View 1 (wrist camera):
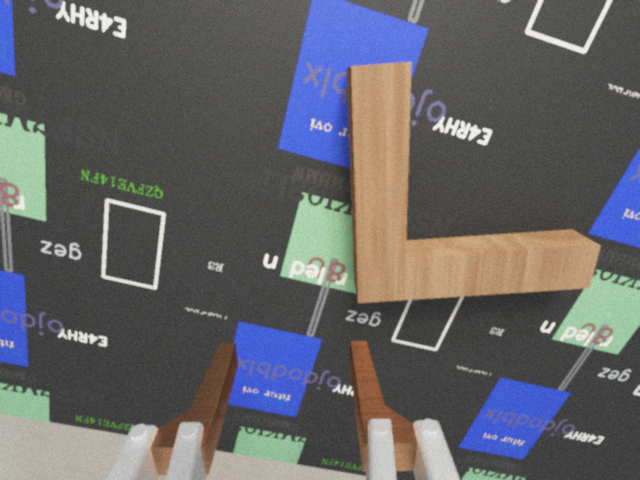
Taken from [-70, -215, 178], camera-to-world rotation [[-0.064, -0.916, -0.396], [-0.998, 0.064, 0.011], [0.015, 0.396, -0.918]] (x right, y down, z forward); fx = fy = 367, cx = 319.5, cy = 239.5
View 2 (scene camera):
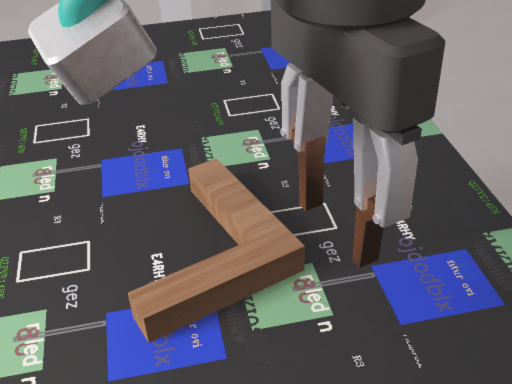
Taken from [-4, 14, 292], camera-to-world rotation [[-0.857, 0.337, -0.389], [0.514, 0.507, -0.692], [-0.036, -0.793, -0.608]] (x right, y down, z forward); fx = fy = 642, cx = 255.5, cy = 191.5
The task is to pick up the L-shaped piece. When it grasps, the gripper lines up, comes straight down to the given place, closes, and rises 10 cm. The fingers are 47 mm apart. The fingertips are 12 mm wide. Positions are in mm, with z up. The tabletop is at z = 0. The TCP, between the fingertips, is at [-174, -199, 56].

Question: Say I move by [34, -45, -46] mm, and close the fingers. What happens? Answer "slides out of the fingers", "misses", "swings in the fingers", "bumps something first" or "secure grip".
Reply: secure grip

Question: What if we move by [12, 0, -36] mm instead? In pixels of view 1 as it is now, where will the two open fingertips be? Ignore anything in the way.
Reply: [247, 286] and [342, 285]
